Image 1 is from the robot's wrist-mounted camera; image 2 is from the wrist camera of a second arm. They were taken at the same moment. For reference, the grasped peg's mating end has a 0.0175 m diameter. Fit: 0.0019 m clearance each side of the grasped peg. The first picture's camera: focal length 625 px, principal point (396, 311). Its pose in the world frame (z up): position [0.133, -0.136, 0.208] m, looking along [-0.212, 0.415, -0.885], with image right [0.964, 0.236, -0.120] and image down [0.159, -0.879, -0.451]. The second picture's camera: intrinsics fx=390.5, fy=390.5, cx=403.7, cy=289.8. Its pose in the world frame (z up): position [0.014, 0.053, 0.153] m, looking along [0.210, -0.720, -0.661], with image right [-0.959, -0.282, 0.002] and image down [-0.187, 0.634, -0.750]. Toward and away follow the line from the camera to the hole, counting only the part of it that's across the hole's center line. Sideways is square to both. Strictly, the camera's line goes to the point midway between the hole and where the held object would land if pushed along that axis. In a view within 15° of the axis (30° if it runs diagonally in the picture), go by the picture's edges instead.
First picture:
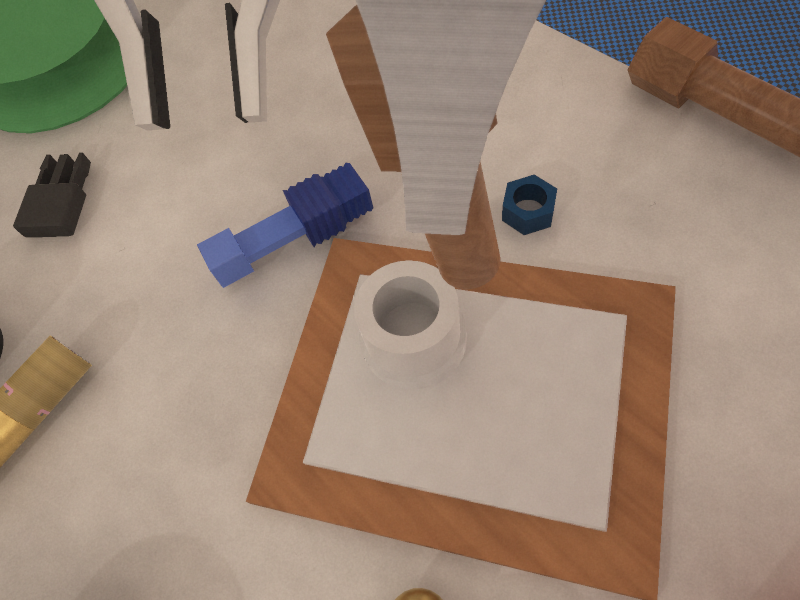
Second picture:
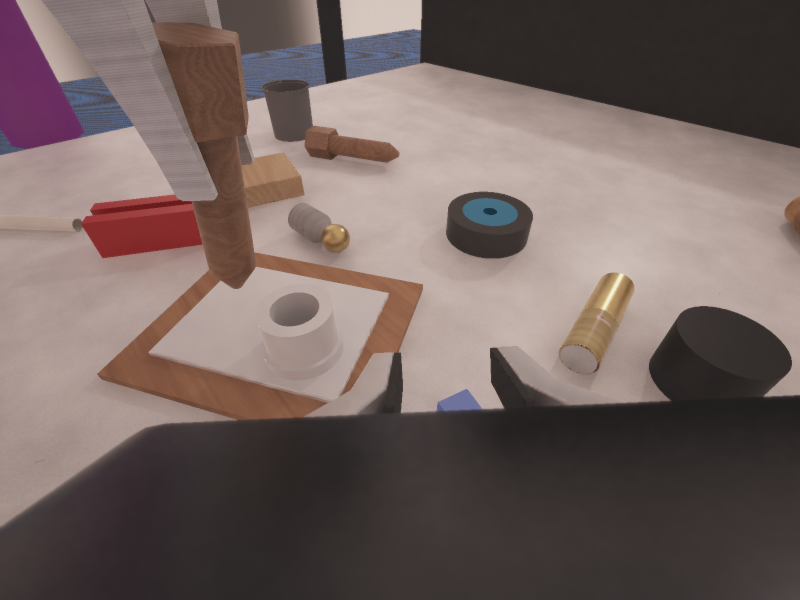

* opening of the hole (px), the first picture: (405, 305)
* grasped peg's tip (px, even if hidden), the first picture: (474, 279)
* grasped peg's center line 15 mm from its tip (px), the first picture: (466, 253)
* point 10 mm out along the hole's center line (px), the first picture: (402, 290)
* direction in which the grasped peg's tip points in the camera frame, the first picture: [0.25, 0.44, 0.86]
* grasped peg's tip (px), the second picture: (236, 285)
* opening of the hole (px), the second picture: (294, 308)
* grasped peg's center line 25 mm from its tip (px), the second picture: (226, 235)
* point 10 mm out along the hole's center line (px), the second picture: (290, 291)
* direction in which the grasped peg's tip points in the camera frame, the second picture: [-0.13, 0.74, 0.66]
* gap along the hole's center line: 13 mm
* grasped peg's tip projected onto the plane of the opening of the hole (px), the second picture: (245, 307)
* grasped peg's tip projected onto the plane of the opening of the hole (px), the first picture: (474, 300)

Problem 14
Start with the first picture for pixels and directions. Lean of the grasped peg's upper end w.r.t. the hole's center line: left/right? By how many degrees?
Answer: 8° left

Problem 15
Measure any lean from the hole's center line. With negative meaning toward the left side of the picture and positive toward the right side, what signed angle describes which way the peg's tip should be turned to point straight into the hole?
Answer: -8°

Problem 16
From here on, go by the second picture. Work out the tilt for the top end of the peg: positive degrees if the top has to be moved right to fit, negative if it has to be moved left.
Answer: -7°

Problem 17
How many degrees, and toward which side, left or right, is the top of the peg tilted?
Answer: 7 degrees, right
